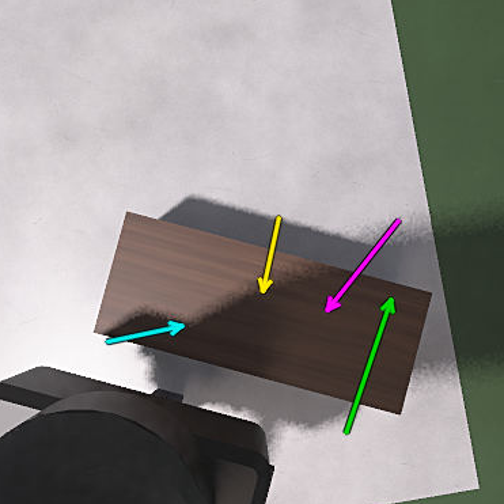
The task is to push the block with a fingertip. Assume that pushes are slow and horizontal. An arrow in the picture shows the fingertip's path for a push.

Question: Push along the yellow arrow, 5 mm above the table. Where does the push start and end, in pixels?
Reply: From (279, 217) to (262, 290)

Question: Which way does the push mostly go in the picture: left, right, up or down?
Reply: down

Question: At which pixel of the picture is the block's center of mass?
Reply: (260, 309)

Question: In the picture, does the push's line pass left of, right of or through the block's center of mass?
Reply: Through it

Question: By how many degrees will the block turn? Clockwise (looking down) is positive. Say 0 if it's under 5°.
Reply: 0
